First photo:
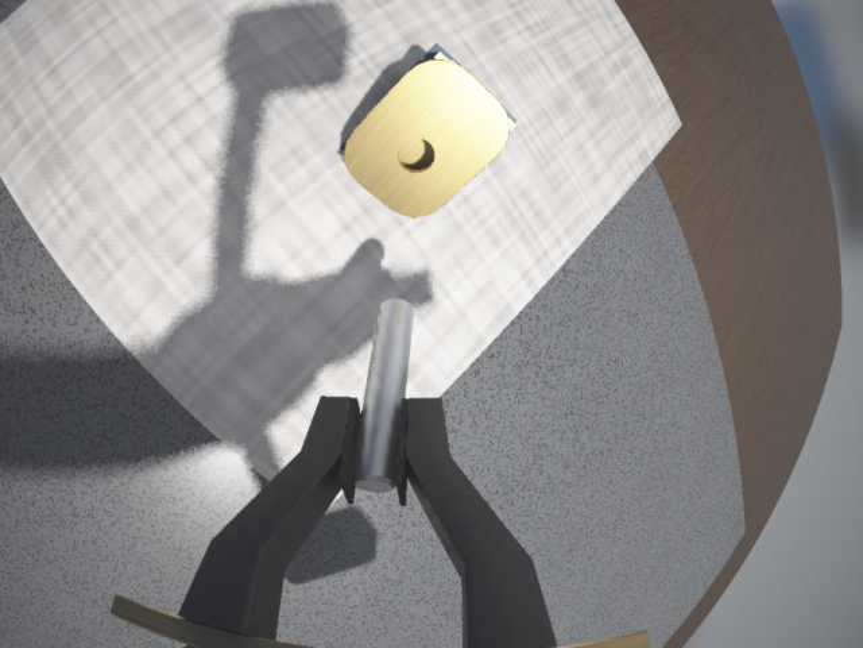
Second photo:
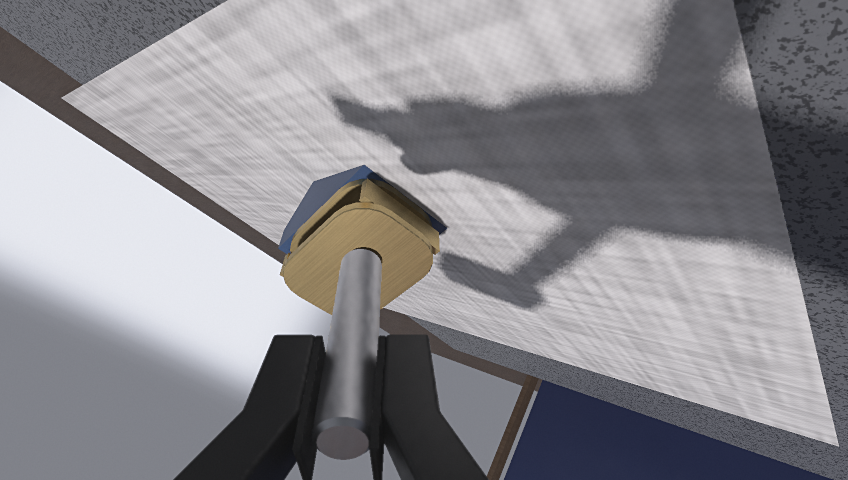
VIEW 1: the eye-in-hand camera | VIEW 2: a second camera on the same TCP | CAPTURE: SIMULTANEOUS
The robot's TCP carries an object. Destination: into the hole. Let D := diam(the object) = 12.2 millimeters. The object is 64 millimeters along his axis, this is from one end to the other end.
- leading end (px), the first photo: (397, 308)
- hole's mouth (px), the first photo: (416, 155)
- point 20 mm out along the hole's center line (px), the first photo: (413, 170)
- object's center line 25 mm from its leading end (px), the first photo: (388, 367)
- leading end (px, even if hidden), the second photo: (361, 264)
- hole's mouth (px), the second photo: (364, 260)
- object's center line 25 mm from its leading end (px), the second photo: (356, 316)
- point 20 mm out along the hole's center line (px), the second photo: (360, 294)
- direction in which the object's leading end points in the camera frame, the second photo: [-0.03, -0.51, 0.86]
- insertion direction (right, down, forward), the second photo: [0.01, -0.65, 0.76]
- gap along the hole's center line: 46.4 mm
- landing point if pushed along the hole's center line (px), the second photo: (372, 178)
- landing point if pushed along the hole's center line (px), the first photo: (405, 246)
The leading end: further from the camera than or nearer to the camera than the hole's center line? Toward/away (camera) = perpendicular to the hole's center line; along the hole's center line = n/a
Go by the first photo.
further
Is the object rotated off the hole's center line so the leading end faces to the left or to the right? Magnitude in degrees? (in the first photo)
0.8° right
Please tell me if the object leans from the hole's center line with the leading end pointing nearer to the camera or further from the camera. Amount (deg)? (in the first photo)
10.6° nearer
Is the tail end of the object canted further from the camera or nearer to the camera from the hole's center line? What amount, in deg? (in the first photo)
10.6° further
